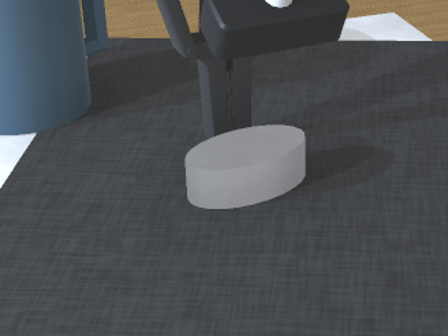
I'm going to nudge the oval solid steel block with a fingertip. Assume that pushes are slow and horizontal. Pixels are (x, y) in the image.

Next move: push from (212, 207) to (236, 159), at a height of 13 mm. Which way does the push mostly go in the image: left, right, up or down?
up

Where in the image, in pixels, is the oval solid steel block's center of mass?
(247, 165)

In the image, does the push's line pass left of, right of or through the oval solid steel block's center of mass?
Left of it

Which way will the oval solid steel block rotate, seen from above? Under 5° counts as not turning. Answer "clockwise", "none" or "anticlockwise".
clockwise
